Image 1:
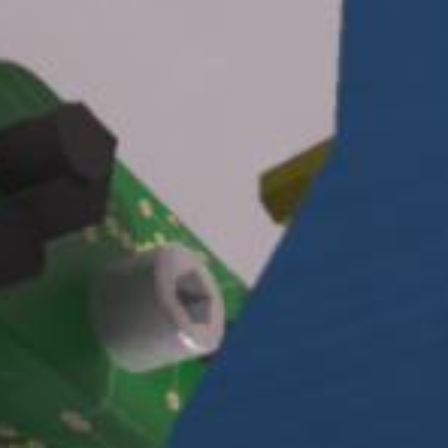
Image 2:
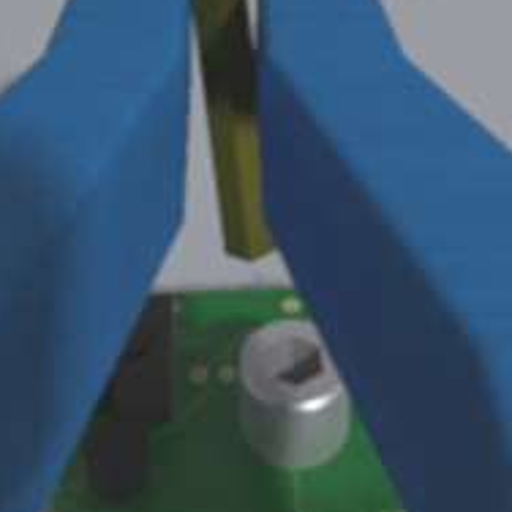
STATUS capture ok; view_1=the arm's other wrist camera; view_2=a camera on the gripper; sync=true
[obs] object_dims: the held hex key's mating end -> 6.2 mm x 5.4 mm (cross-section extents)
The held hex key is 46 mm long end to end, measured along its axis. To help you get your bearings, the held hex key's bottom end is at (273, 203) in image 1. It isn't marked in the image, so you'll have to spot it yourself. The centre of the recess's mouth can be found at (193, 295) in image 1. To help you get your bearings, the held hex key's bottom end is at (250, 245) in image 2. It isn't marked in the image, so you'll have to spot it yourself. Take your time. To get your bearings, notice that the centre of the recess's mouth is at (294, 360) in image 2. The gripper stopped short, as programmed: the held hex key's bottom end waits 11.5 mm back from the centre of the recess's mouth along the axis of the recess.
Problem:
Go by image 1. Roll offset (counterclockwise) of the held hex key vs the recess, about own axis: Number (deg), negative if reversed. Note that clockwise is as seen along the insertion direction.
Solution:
-2
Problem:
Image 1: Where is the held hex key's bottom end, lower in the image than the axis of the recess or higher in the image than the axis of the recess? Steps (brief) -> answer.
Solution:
Tip at (273, 203), recess at (193, 295)
Gap along the axis ≈ 11.5 mm
Pushed straight in, it lands at (172, 240)
Its miss has a component of 59.2 px up in the image
Scale that way ≈ 10.06 px/mm
Offset = 59.2 / 10.06 = 5.9 mm
Answer: higher
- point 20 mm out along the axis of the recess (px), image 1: (377, 230)
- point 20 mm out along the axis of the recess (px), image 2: (294, 204)
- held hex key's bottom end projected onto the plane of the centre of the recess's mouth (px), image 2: (252, 331)
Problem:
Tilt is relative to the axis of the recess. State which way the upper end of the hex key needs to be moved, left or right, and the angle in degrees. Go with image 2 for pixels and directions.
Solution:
Right, 5 degrees
